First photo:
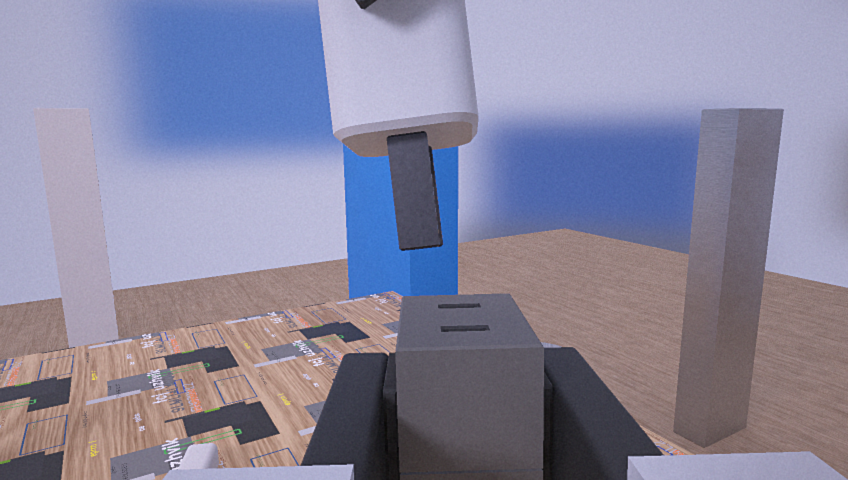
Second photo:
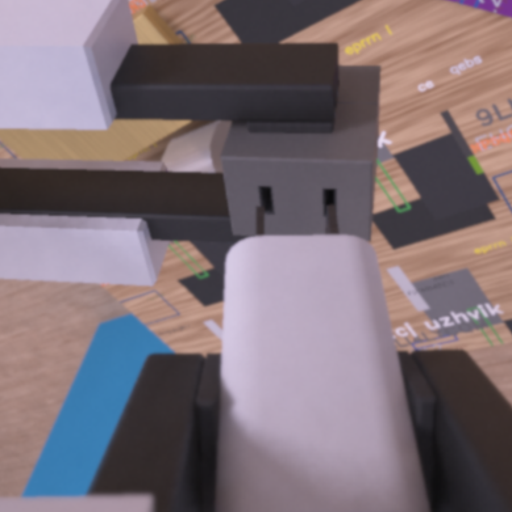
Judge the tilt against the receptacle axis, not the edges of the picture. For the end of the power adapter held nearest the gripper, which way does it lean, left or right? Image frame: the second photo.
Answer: right
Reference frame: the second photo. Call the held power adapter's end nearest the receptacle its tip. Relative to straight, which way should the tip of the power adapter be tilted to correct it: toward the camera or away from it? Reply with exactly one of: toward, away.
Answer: toward
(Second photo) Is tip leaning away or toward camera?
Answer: away
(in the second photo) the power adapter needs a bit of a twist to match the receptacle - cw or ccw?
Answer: ccw
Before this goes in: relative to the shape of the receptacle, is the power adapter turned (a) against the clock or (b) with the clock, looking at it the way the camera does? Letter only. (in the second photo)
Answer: b
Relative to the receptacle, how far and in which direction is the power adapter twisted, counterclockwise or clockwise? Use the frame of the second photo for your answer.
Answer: It's twisted 4° clockwise.
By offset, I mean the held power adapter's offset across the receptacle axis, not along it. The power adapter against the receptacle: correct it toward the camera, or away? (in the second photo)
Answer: away
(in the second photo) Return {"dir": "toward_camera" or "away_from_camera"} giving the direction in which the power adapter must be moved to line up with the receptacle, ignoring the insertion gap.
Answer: {"dir": "away_from_camera"}
